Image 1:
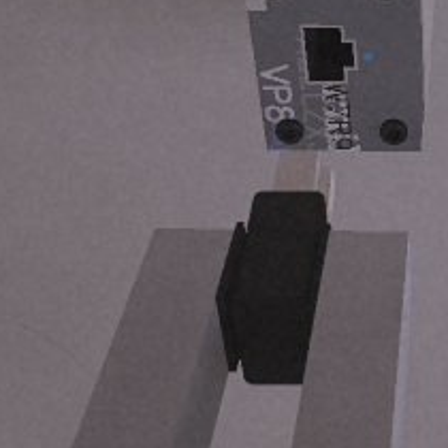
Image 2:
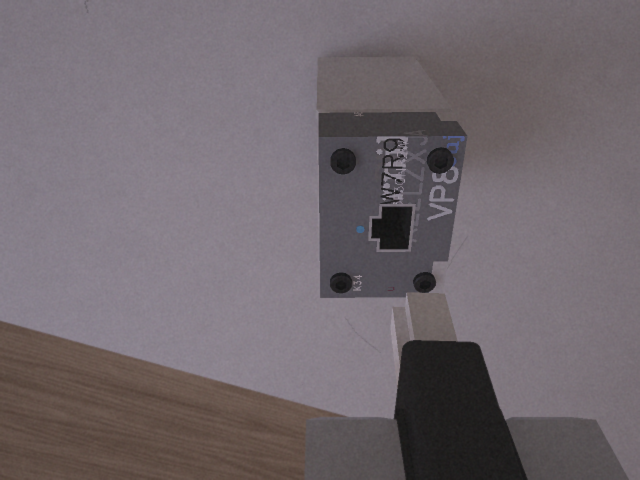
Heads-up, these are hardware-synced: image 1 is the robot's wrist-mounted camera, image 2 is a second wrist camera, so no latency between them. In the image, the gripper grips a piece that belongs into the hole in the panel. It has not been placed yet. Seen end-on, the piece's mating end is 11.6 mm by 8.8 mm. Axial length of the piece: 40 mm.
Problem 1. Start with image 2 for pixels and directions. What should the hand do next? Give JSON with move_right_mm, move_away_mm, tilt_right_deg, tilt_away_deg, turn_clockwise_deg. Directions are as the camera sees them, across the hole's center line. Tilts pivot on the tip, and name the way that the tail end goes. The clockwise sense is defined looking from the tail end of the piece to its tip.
{"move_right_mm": -0.7, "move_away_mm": 2.9, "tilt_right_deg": 2, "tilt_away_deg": 1, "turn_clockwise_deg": 0}
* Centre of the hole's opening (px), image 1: (324, 55)
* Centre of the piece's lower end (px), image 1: (302, 176)
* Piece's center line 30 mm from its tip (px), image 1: (284, 296)
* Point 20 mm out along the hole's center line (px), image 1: (311, 110)
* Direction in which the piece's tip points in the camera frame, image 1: [-0.03, -0.61, 0.79]
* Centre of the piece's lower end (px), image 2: (421, 317)
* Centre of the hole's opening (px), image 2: (395, 228)
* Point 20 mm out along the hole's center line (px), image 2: (407, 276)
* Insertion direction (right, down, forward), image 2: [0.00, -0.53, 0.85]
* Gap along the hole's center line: 36.3 mm
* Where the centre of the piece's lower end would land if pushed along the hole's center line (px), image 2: (396, 218)
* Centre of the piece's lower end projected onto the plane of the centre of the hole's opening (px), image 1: (325, 67)
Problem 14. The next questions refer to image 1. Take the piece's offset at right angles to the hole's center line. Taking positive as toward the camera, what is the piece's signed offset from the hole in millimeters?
-2.8 mm
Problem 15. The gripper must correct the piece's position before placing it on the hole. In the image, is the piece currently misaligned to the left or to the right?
To the right
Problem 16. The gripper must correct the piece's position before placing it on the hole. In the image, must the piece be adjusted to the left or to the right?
To the left
